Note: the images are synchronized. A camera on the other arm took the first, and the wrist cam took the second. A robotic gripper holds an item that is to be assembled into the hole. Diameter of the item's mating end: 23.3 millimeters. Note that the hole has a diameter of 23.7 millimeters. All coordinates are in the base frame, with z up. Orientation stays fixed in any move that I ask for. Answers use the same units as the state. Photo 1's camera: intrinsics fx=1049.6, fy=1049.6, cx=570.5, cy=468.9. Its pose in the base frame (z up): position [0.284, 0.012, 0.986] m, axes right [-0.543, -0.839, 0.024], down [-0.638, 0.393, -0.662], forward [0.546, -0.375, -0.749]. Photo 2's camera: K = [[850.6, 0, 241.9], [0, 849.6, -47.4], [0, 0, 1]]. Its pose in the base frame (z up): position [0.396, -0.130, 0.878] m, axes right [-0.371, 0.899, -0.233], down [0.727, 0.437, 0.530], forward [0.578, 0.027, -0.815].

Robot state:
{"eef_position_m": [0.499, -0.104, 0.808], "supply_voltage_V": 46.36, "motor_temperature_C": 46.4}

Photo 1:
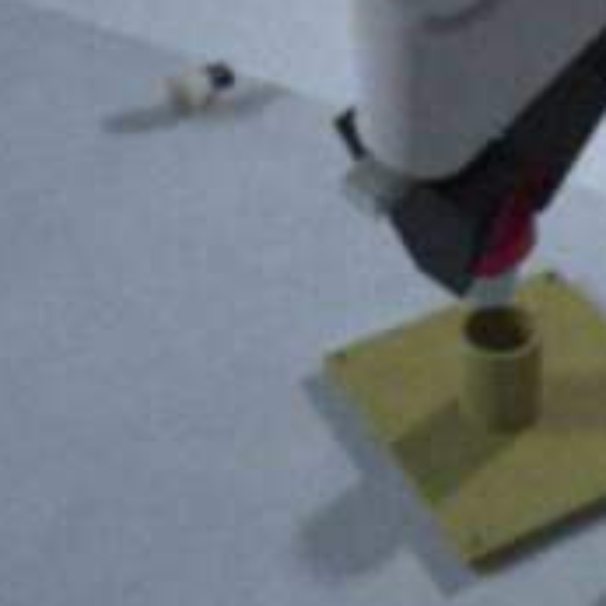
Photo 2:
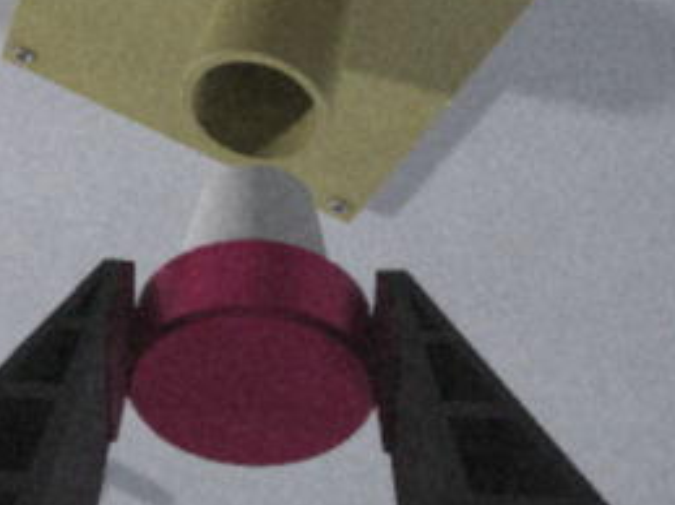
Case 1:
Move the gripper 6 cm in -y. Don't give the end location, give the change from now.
[0.000, -0.060, 0.000]

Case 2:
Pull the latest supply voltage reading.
46.36 V
